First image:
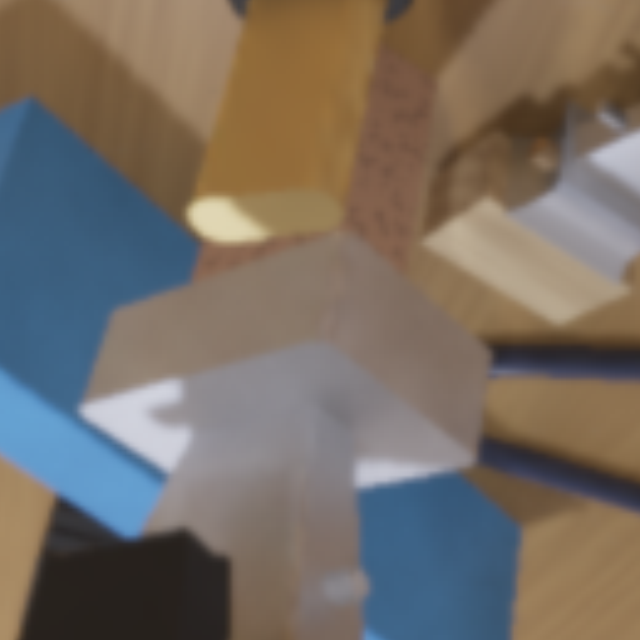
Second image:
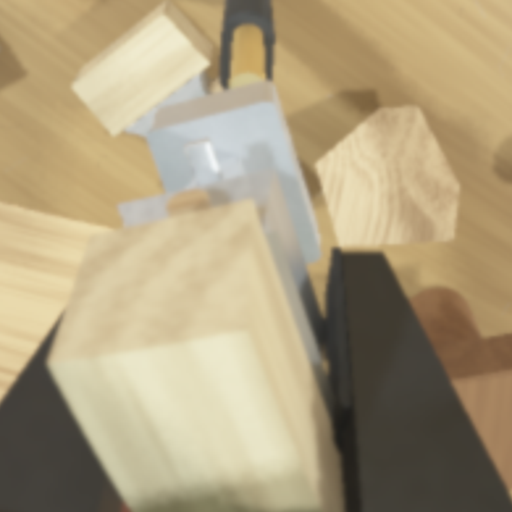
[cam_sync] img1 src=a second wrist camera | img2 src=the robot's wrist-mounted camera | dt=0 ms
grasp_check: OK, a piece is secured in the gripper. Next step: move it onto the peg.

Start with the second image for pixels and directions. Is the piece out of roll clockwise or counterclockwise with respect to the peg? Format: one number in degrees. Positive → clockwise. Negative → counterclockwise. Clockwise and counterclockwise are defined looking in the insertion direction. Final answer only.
-19
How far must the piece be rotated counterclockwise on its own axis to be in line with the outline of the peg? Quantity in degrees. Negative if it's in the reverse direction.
-19
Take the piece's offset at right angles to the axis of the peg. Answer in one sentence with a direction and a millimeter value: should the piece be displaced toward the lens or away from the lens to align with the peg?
It should be displaced 4.4 mm toward the lens.
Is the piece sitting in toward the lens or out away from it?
out
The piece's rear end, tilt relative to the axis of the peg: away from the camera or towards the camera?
towards
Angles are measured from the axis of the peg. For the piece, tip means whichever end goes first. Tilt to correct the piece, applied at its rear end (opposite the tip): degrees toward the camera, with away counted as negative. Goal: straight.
-2°
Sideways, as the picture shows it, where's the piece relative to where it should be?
Too far left
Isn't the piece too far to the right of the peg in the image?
No
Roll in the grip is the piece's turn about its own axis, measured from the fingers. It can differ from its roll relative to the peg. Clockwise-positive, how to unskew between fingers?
+19°
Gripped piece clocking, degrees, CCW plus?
+19°
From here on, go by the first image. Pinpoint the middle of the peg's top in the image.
x=264, y=215
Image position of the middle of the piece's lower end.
x=295, y=331
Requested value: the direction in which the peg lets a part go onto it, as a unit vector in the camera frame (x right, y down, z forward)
[0.20, -0.81, 0.55]
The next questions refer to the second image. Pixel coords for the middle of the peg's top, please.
x=246, y=112
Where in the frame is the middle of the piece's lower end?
x=238, y=171
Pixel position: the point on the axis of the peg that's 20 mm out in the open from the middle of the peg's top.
x=245, y=174
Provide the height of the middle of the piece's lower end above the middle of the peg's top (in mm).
10.8 mm
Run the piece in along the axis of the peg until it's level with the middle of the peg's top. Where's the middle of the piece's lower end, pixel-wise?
x=239, y=138
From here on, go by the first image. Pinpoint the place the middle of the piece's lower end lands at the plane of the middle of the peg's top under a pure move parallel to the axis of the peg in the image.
x=320, y=216
